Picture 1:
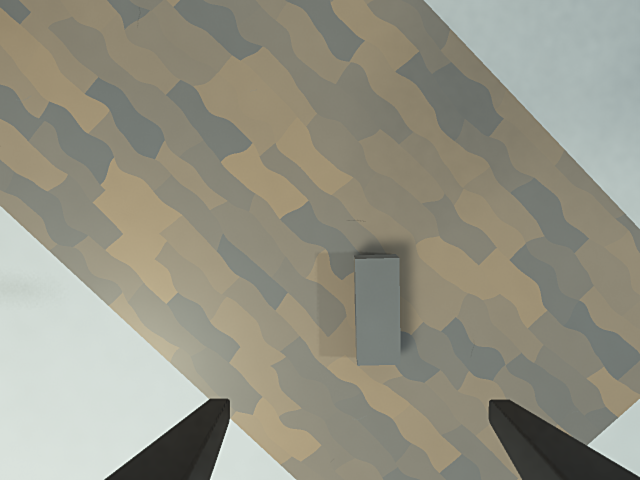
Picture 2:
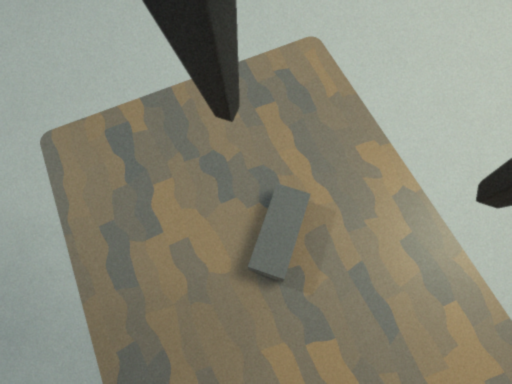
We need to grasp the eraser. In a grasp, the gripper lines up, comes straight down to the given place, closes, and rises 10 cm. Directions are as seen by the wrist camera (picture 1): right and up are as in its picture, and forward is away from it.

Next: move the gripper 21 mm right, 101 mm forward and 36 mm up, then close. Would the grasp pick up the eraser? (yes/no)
yes

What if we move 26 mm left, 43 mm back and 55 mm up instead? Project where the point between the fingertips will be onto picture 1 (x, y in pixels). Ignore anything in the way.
(249, 212)

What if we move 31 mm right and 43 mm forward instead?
(432, 371)
